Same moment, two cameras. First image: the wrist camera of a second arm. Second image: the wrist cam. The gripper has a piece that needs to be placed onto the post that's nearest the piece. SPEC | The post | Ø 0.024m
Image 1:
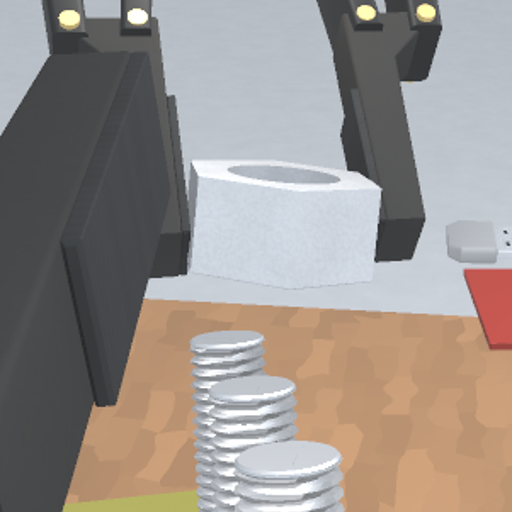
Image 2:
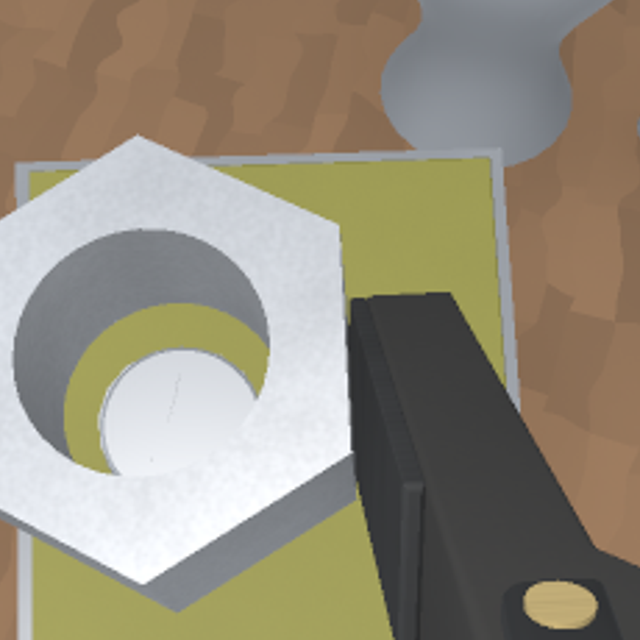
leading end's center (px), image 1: (275, 266)
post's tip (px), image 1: (287, 455)
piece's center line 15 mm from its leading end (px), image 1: (282, 198)
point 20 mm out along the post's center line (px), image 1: (283, 364)
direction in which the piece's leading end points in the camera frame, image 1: [-0.11, 0.99, 0.13]
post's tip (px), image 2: (182, 426)
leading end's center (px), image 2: (173, 409)
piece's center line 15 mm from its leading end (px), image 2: (149, 367)
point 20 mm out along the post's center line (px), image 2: (177, 395)
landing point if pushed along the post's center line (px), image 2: (184, 468)
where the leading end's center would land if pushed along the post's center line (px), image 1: (282, 447)
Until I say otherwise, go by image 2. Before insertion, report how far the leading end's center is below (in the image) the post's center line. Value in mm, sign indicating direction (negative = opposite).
+6.0
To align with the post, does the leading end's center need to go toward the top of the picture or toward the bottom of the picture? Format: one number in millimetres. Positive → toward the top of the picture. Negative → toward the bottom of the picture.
+6.0
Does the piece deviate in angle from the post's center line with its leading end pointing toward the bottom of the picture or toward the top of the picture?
down
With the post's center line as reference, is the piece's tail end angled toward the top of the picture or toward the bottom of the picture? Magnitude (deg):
4 degrees up
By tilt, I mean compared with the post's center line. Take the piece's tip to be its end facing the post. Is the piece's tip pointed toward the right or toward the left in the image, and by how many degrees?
Toward the right, 7°
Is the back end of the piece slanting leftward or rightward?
It slants leftward.
